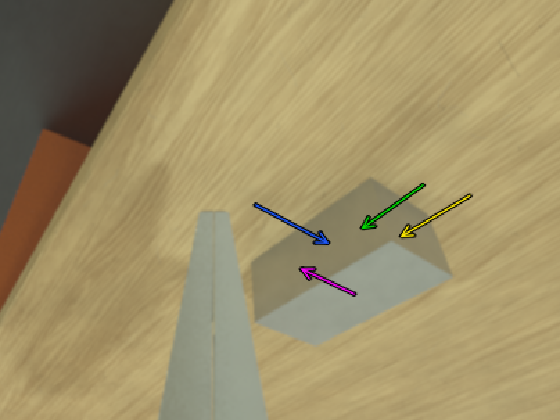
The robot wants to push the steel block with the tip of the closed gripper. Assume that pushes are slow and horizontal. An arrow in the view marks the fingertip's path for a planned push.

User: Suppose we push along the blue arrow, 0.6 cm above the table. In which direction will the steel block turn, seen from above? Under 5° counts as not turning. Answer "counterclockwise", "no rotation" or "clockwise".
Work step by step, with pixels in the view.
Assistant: The push goes from (255, 204) to (327, 242).
In the view, it goes mostly right.
The center of mass is at (340, 268). Projected to the push's height, it's at (336, 247).
The push's line passes through the center of mass.
Pushing right, through the center of mass, slides it with almost no turn.
Answer: no rotation
